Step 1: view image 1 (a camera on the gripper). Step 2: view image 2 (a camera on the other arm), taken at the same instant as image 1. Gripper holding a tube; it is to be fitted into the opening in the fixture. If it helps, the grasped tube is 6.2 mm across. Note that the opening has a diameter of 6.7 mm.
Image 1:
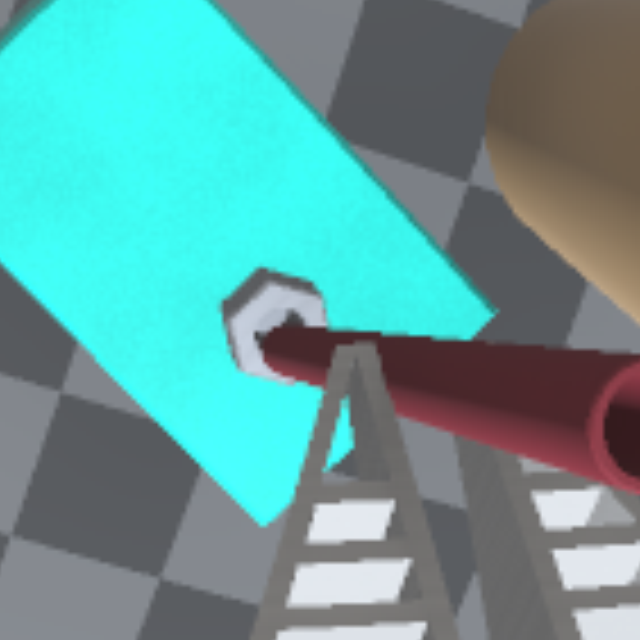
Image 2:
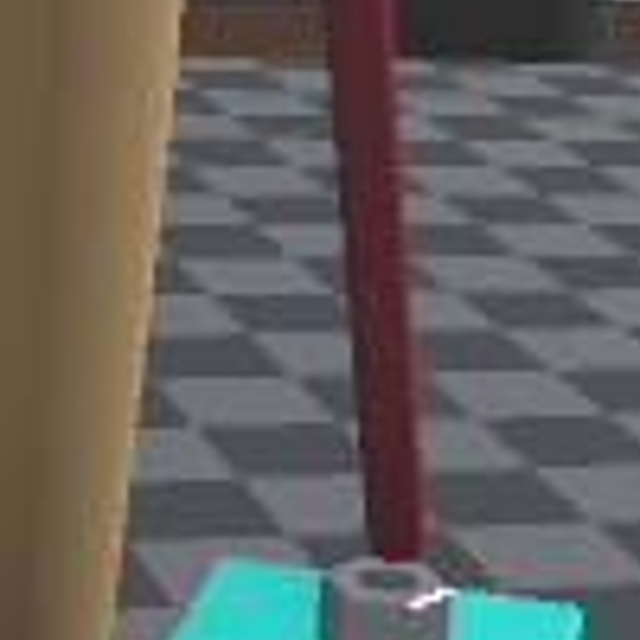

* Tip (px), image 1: (286, 349)
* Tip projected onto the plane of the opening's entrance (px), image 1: (281, 342)
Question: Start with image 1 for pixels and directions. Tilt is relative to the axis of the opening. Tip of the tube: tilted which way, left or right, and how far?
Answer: 3° to the right
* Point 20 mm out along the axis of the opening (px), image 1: (311, 378)
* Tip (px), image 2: (397, 547)
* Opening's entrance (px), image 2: (387, 580)
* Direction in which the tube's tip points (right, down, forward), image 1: [0.06, 0.11, 0.99]
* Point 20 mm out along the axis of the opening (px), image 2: (404, 396)
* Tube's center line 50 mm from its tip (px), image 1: (358, 364)
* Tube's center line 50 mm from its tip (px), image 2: (362, 91)
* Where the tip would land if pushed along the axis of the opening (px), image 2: (394, 578)
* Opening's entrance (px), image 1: (281, 334)
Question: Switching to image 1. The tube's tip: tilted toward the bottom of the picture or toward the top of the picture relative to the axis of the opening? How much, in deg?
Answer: Down, 13 degrees
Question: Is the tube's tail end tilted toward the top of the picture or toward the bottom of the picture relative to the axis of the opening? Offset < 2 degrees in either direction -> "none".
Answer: Up
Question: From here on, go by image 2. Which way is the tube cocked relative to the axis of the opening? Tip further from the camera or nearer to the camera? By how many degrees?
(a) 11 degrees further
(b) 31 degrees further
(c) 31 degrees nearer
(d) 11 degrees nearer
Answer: a
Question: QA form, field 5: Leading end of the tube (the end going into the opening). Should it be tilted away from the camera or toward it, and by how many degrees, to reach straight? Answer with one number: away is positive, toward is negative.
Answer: -11°
